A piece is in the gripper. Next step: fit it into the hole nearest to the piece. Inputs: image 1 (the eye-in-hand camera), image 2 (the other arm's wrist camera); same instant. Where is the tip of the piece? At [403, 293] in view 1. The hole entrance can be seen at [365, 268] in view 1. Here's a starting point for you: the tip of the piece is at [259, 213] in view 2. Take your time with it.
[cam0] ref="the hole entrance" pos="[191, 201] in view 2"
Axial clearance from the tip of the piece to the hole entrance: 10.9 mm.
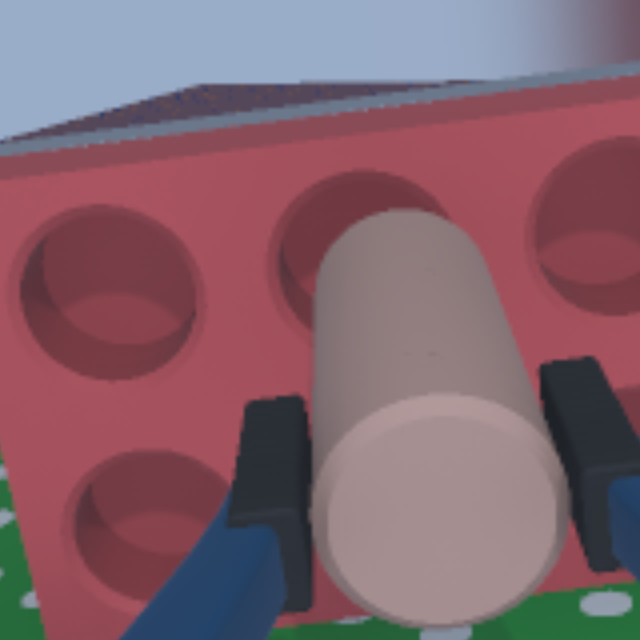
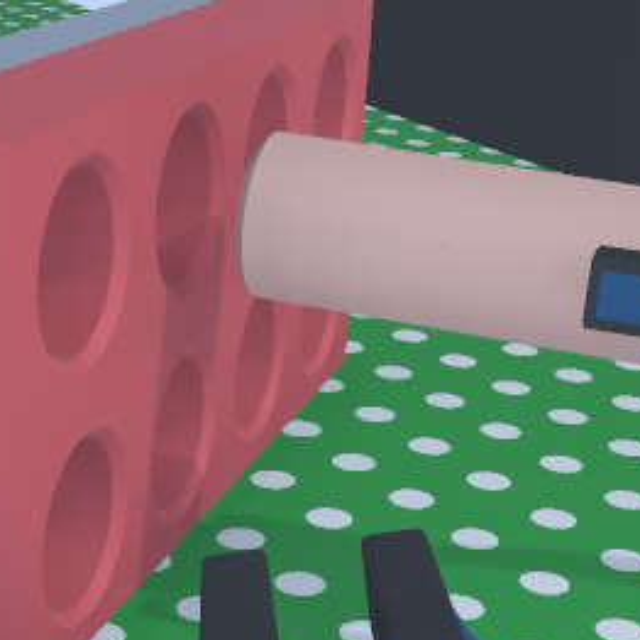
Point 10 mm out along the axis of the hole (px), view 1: [366, 284]
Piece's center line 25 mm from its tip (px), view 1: [411, 341]
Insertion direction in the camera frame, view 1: [-0.05, -0.36, 0.93]
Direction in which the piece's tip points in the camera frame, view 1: [-0.06, -0.38, 0.92]
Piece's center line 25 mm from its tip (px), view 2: [391, 235]
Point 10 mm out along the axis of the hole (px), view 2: [244, 209]
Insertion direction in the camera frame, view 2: [-0.95, -0.20, 0.24]
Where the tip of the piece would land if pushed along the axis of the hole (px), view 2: [203, 205]
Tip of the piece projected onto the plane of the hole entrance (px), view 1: [400, 275]
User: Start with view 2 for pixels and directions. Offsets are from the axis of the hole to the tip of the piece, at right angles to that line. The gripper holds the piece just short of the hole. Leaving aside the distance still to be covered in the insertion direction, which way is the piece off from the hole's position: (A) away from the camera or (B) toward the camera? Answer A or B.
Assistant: A
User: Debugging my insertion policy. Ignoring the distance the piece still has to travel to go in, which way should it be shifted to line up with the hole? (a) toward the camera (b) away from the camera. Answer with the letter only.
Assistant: a
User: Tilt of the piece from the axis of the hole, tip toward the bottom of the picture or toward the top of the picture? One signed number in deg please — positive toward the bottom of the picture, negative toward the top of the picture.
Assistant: -1
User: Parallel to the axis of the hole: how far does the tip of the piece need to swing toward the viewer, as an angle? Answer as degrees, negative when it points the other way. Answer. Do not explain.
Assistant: 0
